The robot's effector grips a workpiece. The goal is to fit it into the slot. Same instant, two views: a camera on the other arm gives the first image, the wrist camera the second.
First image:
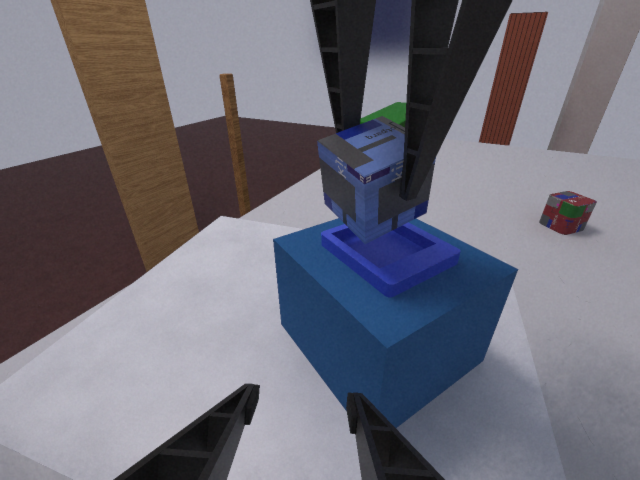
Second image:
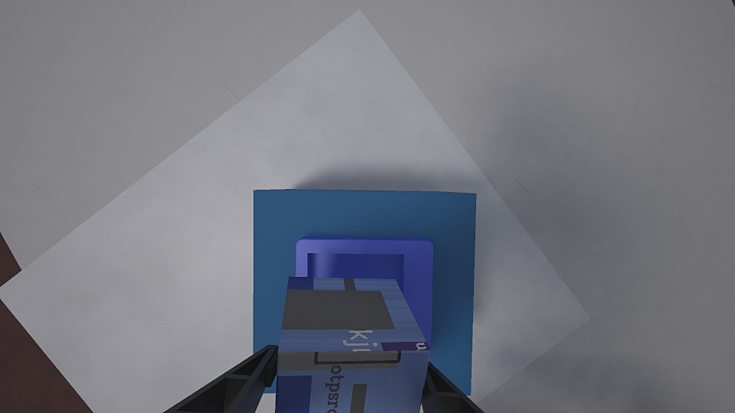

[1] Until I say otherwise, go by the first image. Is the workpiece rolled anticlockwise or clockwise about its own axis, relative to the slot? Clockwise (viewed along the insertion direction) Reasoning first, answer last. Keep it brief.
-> Across its leading end, its midline runs from x=344, y=223 to x=401, y=195
Matched to the slot, that would run from x=345, y=224 to x=399, y=194
So it's rolled about 4° clockwise
So: Clockwise
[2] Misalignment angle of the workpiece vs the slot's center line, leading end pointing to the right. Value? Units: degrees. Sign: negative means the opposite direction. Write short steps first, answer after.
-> Leading end at x=373, y=208
50 mm back along its center line: x=374, y=142
If it were straight, that would be at x=380, y=134
The difference has a component of 4.1 px to the left
At about 1.7 px/mm, that's 4.1 / 1.7 = 2.4 mm
Its back end leans asin(2.4 / 50) = 3° that way, so its leading end points to the right
So: +3
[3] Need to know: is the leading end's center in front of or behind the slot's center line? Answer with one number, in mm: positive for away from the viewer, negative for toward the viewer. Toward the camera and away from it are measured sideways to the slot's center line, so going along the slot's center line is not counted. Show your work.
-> The first image: leading end at x=373, y=208, slot at x=382, y=238
The second image: leading end at x=338, y=324, slot at x=355, y=301
Let g be the gap along the axis, d the offset away from the first image's camera, and s the offset to the right in the first image
s ≈ -7.9 mm
In the first image it looks 19.5 mm out along the axis: 0.86 g + 0.5 d + 0.01 s = 19.5
In the second image it looks 10.8 mm out along the axis: 0.33 g - 0.63 d - 0.7 s = 10.8
Solving: g = 21.2 mm, d = 2.7 mm
So: +2.7
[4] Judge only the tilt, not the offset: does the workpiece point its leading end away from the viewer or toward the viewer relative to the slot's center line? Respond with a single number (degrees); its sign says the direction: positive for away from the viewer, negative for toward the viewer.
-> +15
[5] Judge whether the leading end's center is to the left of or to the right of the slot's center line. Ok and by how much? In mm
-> Left, 7.9 mm
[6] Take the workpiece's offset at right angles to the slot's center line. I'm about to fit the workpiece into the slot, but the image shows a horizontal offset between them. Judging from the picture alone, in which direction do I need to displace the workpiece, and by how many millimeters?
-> Right, 7.9 mm.
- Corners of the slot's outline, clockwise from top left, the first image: x=331, y=233, x=384, y=215, x=436, y=243, x=379, y=268
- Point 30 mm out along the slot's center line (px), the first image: x=386, y=199
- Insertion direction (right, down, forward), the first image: [0.01, 0.86, 0.52]
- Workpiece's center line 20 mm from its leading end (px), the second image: x=342, y=352
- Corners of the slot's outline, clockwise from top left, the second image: x=307, y=253, x=404, y=254, x=402, y=349, x=306, y=348
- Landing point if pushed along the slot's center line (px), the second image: x=341, y=308
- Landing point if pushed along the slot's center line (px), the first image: x=371, y=235
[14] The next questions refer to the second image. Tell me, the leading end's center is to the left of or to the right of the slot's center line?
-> Left
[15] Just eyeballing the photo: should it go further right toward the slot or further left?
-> It should go further right.
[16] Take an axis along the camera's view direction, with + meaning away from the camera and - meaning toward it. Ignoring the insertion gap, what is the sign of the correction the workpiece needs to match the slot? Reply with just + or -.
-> -
